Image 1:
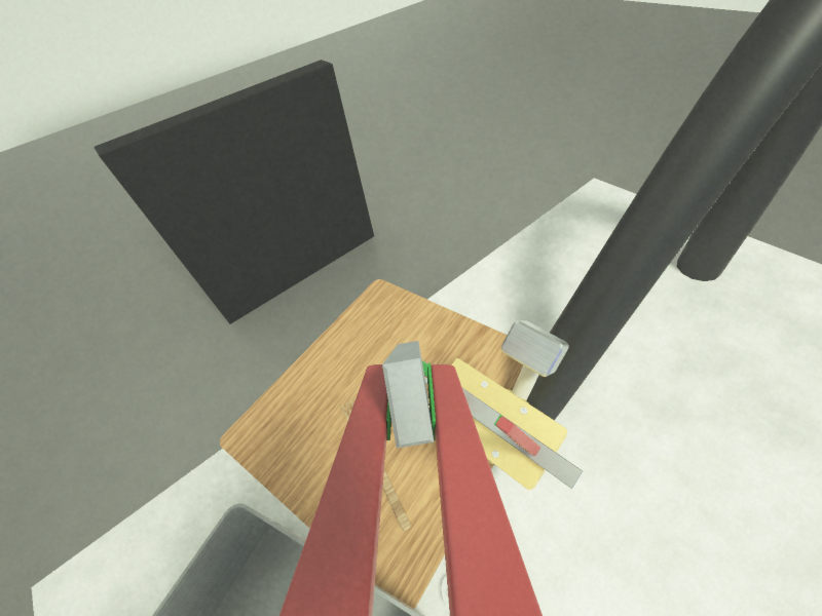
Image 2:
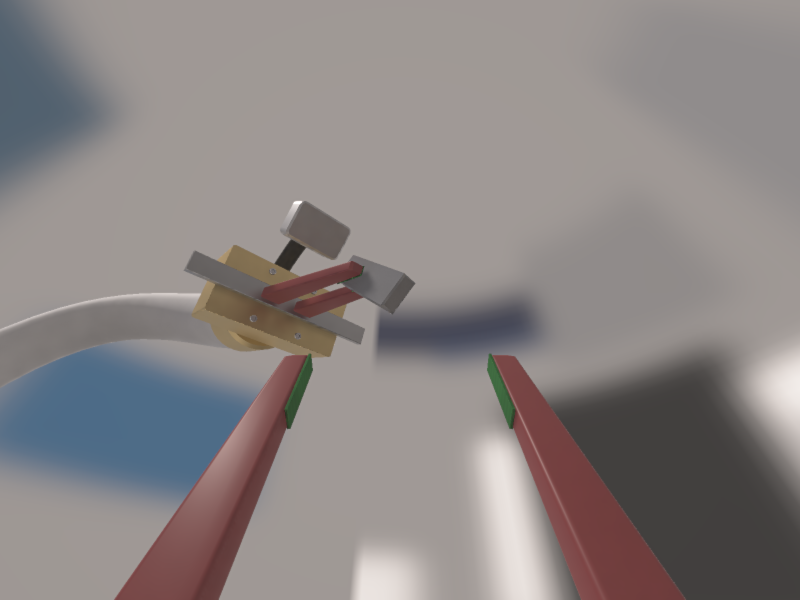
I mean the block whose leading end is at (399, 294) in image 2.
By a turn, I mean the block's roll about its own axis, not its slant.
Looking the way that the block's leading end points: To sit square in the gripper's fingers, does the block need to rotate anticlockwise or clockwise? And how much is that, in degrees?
Clockwise, 10 deg
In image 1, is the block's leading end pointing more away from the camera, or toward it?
Away
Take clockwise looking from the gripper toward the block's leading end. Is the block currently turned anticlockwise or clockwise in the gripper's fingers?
Anticlockwise
